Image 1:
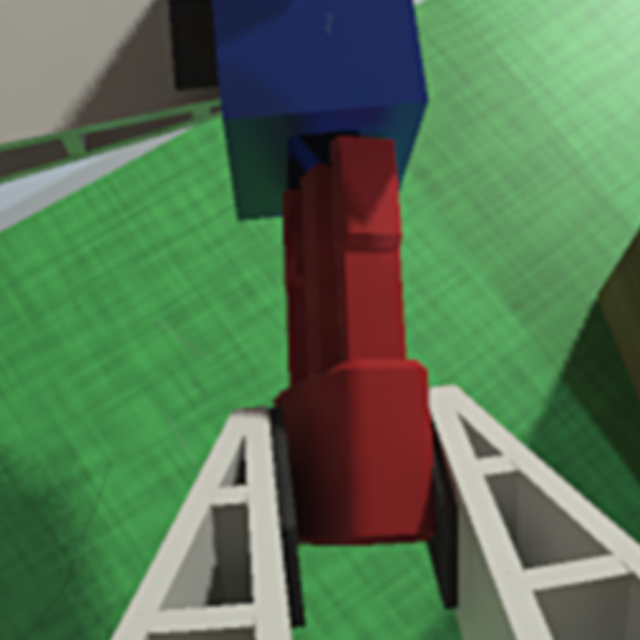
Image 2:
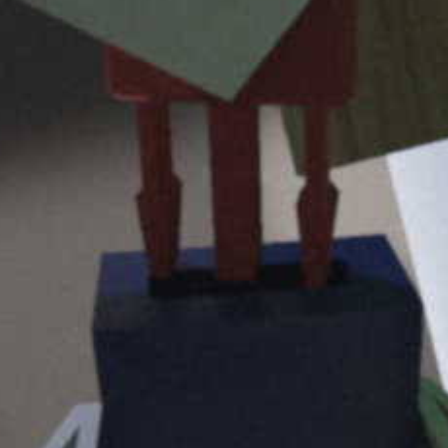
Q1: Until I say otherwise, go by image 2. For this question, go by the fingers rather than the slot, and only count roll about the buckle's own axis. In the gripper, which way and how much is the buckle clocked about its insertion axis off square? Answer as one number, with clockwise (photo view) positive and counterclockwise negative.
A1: 15°
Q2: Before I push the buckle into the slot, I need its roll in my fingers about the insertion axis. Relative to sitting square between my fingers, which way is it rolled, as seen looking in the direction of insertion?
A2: Clockwise
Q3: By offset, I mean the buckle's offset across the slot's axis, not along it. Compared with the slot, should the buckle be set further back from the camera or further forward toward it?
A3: Further forward
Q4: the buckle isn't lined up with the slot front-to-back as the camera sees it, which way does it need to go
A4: forward, toward the camera
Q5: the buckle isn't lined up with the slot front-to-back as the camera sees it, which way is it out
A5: back, away from the camera
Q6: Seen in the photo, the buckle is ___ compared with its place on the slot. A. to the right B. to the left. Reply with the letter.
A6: B
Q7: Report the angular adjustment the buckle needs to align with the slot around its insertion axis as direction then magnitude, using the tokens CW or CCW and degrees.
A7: CCW 15
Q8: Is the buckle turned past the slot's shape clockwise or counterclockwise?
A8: clockwise
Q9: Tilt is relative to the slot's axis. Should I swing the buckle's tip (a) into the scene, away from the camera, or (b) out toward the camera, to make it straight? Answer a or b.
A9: b
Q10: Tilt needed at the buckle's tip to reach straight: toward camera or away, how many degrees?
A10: Toward, 4°
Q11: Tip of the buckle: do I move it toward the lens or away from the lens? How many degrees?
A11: Toward the lens, 4°
